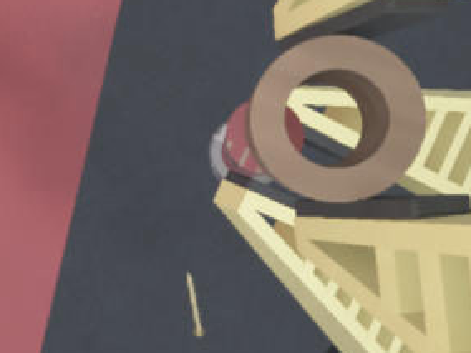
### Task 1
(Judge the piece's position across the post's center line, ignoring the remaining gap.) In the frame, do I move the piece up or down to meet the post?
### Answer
down

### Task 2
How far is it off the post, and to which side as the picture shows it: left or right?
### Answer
6.6 mm to the right

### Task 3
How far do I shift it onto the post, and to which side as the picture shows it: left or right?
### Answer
6.6 mm to the left

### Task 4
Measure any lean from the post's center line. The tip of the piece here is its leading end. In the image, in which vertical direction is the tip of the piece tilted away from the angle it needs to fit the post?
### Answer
Up

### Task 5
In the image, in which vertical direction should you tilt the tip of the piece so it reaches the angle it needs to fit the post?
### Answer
Down

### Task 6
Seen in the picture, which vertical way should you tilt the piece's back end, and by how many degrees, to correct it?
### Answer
Up, 2°
